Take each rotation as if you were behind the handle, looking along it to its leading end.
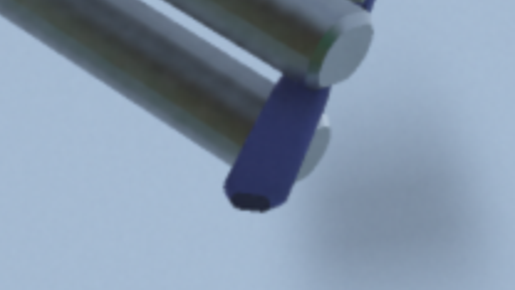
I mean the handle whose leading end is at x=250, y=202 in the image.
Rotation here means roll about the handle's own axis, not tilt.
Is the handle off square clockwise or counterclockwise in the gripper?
clockwise
